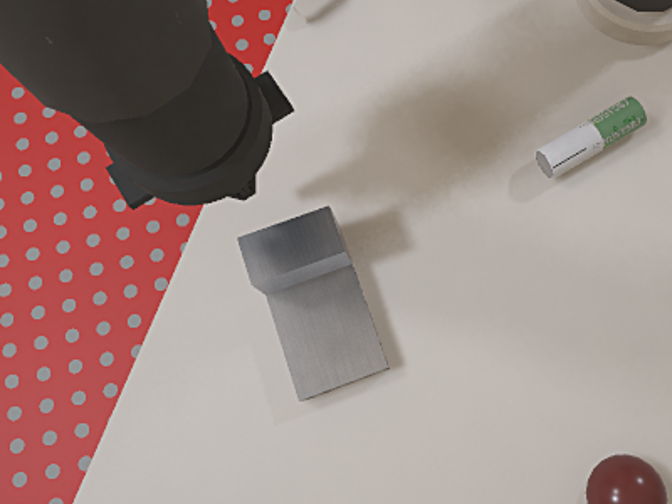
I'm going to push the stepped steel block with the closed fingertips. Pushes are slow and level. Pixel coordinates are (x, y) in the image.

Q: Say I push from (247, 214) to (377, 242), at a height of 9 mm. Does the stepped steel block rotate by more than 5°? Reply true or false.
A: true

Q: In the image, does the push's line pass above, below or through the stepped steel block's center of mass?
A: Above it

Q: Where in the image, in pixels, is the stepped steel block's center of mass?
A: (310, 284)

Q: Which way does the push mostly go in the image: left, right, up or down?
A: right
